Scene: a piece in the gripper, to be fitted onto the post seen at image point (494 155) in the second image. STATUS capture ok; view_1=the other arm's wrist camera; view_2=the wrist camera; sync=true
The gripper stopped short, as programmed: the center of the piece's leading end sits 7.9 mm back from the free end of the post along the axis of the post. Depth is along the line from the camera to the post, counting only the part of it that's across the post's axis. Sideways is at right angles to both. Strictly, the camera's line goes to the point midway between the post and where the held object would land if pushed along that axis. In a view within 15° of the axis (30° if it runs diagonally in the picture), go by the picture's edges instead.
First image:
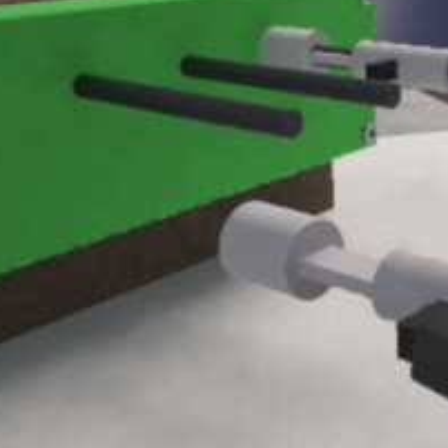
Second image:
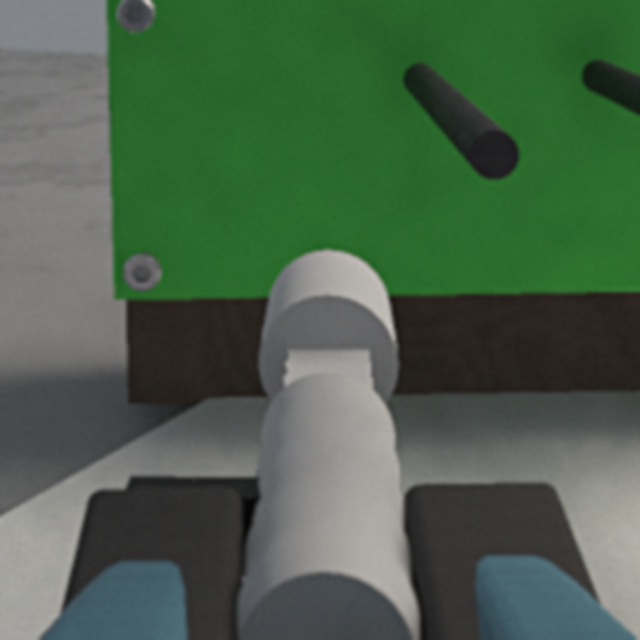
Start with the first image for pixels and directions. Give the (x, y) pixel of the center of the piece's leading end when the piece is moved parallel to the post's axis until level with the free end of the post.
[217, 230]

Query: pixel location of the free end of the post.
[293, 124]

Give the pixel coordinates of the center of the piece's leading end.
[248, 239]

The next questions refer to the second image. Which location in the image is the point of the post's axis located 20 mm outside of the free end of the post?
[533, 195]

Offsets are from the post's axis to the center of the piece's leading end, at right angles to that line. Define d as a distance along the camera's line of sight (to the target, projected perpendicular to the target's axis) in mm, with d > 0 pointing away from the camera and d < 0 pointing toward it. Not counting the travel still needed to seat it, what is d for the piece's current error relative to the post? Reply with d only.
5.9

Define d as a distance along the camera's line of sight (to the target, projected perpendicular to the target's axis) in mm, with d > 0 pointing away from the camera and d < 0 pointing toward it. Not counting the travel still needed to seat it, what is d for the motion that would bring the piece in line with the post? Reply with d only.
-5.9

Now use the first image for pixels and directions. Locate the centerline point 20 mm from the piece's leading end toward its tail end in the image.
[331, 265]

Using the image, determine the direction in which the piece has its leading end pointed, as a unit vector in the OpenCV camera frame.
[-0.77, -0.11, 0.63]

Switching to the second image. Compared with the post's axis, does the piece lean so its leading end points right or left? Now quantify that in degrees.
2 deg right

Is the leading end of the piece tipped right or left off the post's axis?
right

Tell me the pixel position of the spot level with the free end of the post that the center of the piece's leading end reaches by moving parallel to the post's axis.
[325, 287]

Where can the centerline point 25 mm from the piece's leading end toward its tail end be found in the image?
[328, 398]

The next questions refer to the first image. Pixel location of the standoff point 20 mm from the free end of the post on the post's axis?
[374, 139]

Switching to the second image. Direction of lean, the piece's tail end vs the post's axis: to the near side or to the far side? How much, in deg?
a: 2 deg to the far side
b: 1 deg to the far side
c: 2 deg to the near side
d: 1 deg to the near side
c

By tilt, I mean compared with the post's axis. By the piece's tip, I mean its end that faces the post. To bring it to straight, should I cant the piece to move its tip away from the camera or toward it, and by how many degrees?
Tip toward the camera, 2°

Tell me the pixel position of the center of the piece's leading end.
[328, 310]

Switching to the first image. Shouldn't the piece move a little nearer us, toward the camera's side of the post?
No
